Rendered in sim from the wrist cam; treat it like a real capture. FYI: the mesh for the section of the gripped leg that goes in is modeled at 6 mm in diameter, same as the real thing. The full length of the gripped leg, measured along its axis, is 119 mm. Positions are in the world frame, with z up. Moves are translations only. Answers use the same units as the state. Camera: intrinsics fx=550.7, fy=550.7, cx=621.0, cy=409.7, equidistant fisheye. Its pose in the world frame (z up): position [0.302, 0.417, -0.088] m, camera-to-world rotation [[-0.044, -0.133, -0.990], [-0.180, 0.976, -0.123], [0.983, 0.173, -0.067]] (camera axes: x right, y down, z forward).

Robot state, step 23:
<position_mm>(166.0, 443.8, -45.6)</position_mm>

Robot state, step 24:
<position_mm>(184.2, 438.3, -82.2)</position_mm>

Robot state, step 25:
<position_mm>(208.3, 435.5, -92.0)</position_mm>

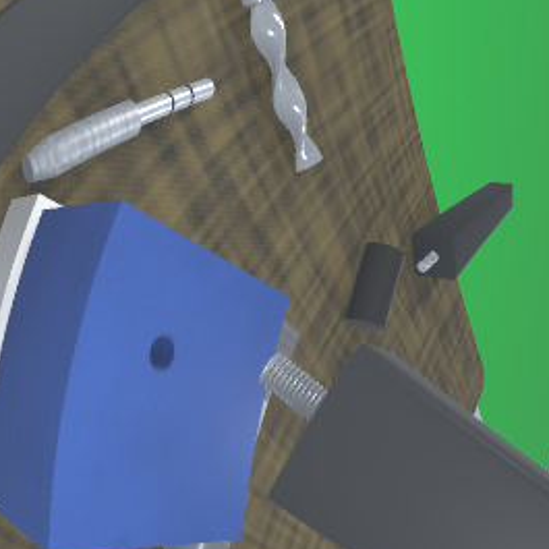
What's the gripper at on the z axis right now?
-92.0

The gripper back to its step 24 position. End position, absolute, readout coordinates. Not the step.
(184.2, 438.3, -82.2)

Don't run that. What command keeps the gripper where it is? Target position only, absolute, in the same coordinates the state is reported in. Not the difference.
(208.3, 435.5, -92.0)
